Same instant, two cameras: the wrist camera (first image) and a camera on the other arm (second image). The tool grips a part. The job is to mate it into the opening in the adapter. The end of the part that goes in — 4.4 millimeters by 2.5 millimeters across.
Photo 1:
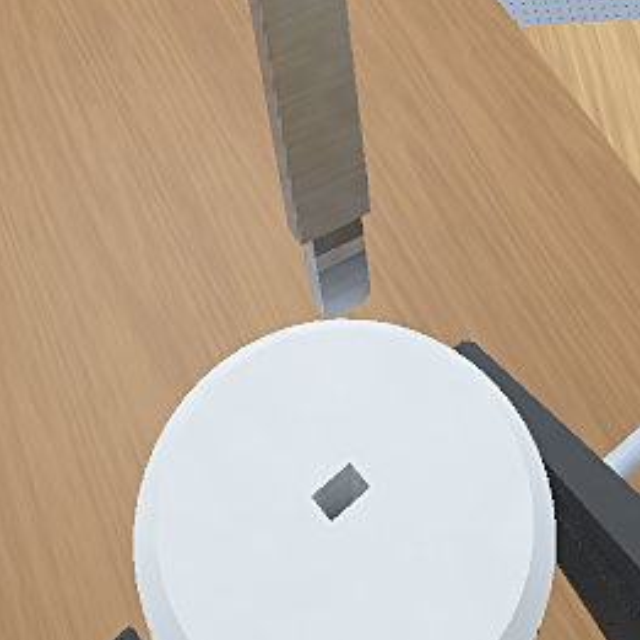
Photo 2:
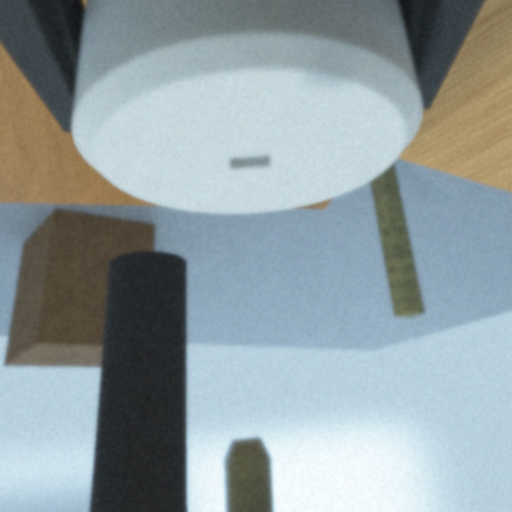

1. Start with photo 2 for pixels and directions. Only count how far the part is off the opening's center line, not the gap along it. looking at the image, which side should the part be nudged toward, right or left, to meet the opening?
right
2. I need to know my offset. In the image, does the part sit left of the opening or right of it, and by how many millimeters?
Left of it, 2.0 mm
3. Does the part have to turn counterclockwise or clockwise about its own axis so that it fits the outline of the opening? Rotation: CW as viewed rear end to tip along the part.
counterclockwise
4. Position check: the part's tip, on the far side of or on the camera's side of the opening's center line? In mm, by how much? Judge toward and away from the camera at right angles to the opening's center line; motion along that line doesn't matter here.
2.3 mm to the far side
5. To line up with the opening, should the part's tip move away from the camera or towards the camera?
towards
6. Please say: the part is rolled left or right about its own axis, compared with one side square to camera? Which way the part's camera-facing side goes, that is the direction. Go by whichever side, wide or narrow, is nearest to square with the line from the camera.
right
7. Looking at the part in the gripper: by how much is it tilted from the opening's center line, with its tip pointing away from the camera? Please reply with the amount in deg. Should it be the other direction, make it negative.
-9
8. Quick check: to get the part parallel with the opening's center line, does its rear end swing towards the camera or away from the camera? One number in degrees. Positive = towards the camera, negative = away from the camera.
+9
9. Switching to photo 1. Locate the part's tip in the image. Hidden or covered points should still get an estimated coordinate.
[342, 305]
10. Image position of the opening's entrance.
[340, 491]
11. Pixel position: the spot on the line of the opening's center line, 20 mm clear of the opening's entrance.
[340, 393]
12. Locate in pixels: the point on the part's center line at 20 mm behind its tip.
[318, 137]
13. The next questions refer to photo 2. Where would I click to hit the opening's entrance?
[250, 162]
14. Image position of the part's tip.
[246, 439]
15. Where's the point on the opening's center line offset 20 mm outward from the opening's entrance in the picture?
[261, 334]
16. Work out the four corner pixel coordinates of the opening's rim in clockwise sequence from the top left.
[228, 158], [270, 155], [271, 166], [230, 169]
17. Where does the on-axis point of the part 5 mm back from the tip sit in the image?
[248, 497]
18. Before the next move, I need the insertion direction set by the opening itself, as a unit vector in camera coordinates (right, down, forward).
[-0.09, -0.86, 0.50]
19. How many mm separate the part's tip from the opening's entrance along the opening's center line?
29.3 mm
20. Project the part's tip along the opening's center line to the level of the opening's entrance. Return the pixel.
[234, 171]
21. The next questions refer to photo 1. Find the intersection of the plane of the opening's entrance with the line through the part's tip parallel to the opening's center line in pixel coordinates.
[342, 460]
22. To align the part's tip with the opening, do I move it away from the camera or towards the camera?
towards
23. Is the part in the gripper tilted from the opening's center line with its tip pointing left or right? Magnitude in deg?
5° right
